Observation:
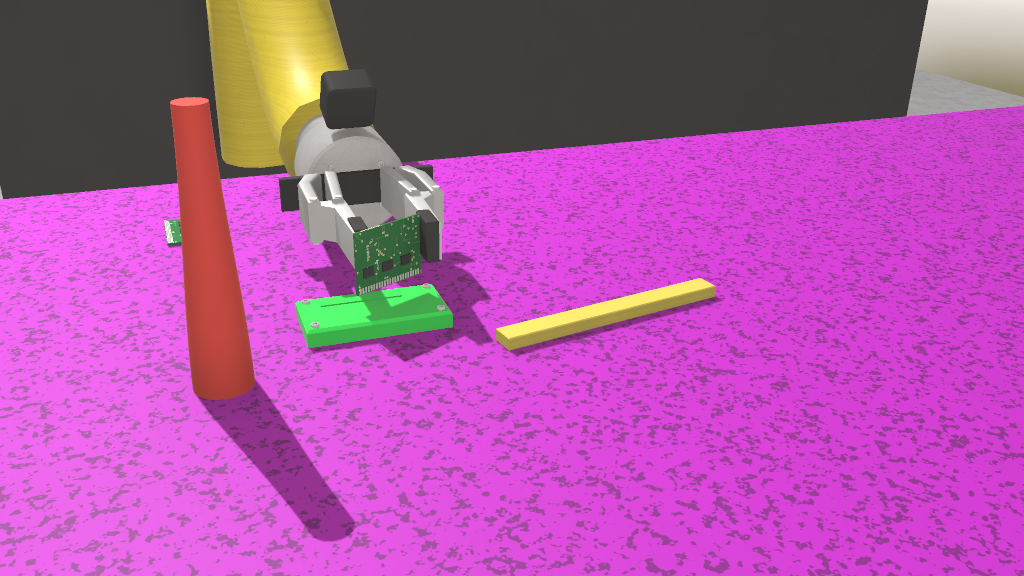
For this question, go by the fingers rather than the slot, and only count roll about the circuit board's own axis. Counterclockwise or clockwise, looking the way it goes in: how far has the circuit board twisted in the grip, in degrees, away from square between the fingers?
counterclockwise, 26 degrees
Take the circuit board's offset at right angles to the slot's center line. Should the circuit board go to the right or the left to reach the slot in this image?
The left
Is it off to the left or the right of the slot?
right
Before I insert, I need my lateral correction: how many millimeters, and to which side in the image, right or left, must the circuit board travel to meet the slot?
16.8 mm, left
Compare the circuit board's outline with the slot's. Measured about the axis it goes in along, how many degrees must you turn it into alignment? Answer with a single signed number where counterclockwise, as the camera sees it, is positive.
-26 degrees
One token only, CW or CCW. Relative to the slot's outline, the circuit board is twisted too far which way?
CCW
